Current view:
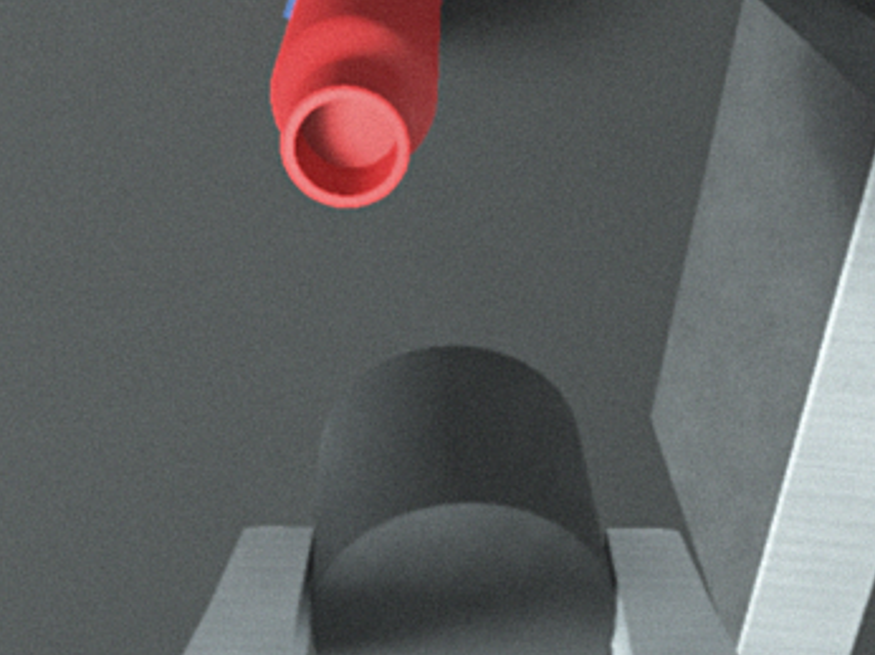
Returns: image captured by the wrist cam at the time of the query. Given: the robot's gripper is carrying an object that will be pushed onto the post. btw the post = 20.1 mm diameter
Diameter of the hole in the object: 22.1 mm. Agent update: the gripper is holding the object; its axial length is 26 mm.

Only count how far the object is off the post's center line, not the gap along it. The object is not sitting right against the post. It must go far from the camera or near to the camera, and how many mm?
Far from the camera, by 5.0 mm.

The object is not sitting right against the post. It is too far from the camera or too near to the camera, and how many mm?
Too near to the camera, by 5.0 mm.

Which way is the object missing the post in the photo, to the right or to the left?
It's missing it to the right.

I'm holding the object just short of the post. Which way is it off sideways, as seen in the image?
Right.

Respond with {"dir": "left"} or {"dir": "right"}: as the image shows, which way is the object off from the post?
{"dir": "right"}

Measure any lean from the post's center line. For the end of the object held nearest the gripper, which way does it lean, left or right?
right
